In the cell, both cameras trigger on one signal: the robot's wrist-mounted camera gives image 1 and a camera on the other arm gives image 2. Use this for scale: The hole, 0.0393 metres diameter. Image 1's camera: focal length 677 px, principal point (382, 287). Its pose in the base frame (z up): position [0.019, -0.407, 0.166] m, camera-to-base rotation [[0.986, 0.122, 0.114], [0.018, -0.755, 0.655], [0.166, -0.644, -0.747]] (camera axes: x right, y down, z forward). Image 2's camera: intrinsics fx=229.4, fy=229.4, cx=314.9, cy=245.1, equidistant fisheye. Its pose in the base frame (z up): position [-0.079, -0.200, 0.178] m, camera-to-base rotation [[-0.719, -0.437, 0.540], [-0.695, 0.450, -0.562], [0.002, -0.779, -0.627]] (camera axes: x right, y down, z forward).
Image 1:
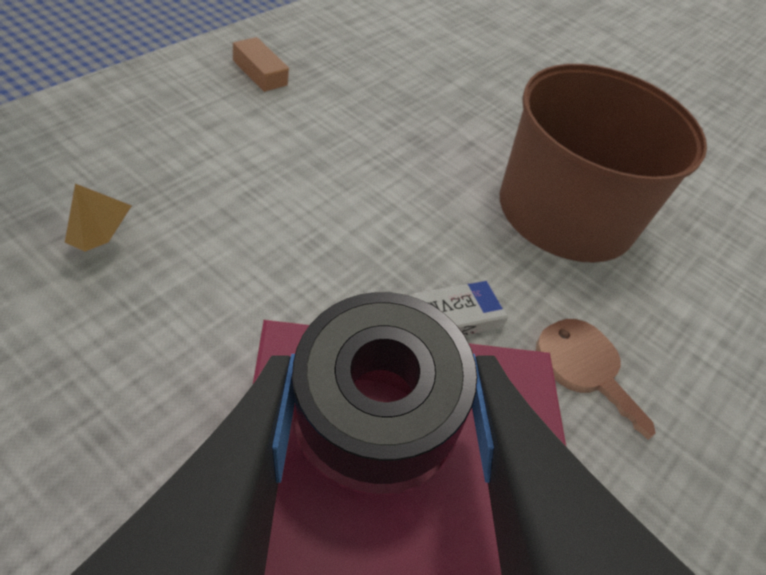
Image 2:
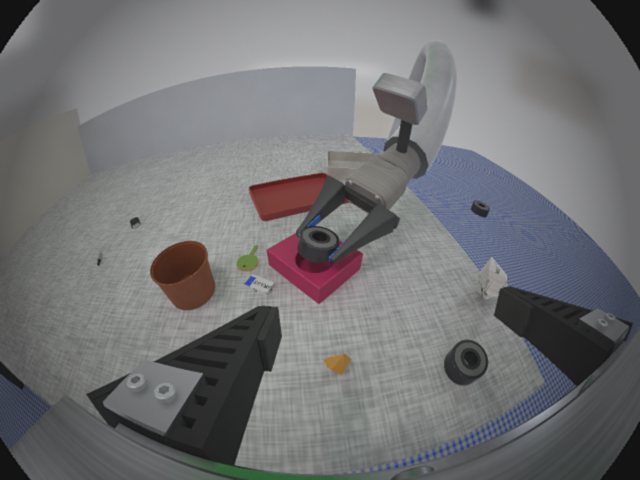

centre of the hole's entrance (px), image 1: (376, 414)
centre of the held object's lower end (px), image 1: (380, 399)
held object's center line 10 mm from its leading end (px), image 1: (383, 380)
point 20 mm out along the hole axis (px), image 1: (390, 368)
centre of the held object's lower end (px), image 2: (316, 249)
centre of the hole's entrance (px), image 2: (314, 258)
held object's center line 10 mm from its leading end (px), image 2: (318, 241)
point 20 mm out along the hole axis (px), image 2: (314, 242)
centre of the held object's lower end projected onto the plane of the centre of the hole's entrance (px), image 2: (316, 257)
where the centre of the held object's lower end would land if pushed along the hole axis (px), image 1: (373, 422)

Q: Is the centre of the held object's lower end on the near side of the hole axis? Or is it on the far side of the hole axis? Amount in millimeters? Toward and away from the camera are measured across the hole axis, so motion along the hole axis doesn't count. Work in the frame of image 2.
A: far side, 1.3 mm

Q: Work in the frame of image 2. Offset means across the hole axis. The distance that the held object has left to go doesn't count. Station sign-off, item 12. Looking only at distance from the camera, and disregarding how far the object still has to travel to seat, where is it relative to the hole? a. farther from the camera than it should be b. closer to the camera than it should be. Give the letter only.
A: a

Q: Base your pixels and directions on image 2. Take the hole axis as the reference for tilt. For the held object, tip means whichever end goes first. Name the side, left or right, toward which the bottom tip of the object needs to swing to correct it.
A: right

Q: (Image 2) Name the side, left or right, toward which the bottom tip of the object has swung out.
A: left

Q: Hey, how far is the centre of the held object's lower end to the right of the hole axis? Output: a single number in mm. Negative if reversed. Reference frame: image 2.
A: 2.0

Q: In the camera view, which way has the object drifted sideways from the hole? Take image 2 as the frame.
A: To the right

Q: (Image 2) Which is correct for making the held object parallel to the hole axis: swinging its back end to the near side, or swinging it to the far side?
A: near side

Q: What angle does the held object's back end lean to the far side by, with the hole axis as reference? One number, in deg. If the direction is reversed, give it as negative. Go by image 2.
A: 2

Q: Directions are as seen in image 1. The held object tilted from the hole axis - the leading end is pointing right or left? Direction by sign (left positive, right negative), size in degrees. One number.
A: -4

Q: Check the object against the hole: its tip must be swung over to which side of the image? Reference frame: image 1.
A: Left
